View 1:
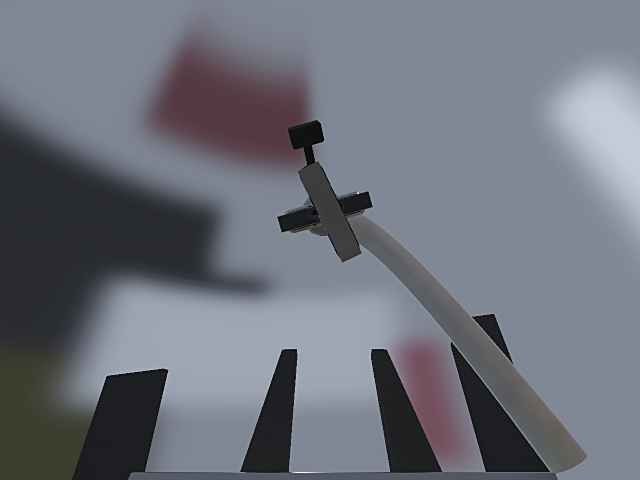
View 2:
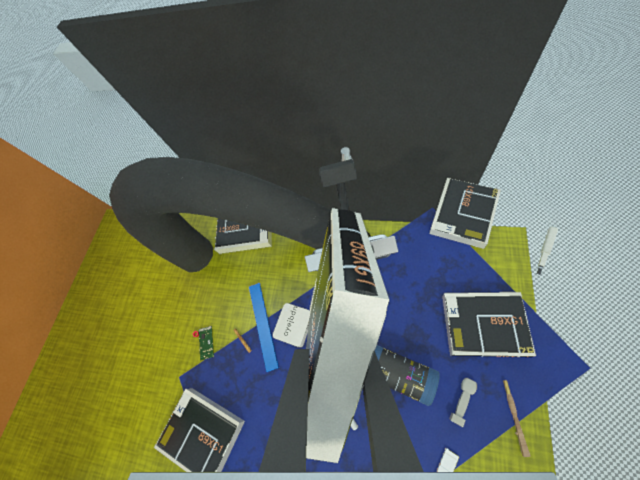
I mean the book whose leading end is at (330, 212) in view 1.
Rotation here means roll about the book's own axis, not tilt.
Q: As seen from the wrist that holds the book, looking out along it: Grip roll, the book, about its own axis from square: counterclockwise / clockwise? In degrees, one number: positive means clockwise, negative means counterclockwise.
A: +11
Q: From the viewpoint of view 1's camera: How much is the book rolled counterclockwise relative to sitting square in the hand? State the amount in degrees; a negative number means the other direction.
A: +11
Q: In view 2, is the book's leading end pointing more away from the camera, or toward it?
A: away
